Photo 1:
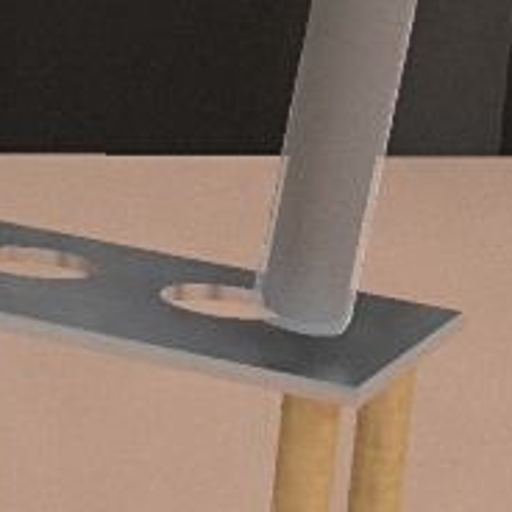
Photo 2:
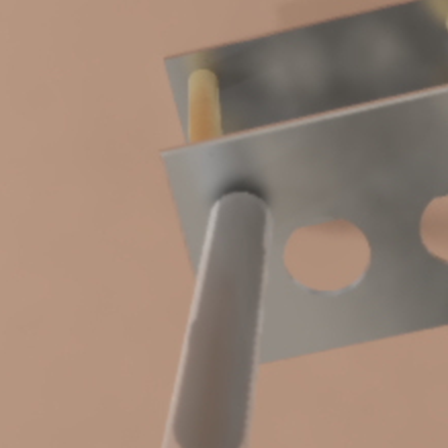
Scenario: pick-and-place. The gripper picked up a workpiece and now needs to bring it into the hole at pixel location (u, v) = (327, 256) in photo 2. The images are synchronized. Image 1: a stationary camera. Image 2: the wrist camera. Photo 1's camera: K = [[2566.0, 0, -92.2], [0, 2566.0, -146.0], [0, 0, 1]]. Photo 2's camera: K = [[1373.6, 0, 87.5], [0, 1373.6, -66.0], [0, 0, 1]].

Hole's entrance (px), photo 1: (225, 300)
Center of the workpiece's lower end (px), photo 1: (299, 319)
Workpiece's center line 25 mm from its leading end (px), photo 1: (355, 43)
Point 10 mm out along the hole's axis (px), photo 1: (236, 194)
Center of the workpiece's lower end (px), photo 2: (241, 217)
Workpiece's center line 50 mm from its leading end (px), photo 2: (209, 424)
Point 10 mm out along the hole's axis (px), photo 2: (334, 291)
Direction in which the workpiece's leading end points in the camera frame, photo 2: [0.17, -0.23, 0.96]
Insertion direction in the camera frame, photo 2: [0.07, -0.23, 0.97]
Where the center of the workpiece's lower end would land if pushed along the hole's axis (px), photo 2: (241, 211)
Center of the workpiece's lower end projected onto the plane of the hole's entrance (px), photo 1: (296, 342)
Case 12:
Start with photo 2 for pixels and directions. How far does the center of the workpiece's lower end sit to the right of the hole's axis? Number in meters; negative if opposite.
-0.0108
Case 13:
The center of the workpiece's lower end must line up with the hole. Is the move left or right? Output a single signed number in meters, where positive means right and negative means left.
+0.0108
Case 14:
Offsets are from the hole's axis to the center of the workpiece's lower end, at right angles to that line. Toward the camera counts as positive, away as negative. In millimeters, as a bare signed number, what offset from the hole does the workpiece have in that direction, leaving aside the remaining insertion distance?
8.5
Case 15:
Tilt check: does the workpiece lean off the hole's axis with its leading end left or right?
Right
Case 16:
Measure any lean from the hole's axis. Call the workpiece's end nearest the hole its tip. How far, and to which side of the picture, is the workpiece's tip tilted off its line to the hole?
6° to the right
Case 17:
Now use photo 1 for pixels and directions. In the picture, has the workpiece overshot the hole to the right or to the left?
It has overshot to the right.
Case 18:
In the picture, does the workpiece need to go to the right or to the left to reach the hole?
It needs to go to the left.
